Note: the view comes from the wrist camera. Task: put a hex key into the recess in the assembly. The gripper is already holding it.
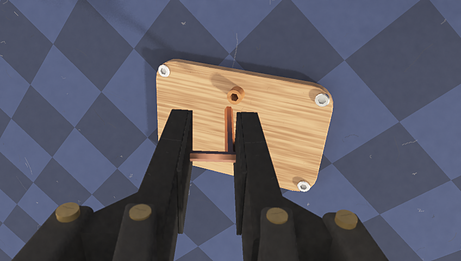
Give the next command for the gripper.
Swing the hex key's rear end 19 degrees left, pivoting on its tip. Move the hex key 3 mm up in the image. Then push it straight in.
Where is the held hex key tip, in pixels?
(228, 109)
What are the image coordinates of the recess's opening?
(234, 97)
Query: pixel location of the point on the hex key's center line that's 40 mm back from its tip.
(230, 156)
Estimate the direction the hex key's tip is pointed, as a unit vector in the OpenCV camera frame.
[-0.02, -0.47, 0.88]
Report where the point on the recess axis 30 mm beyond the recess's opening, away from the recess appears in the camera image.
(211, 124)
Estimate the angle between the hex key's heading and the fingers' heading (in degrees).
0 degrees
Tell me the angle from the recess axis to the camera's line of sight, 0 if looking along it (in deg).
28 degrees
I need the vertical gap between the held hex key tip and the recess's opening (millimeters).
8 mm
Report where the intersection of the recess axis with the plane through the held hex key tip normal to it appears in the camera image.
(228, 103)
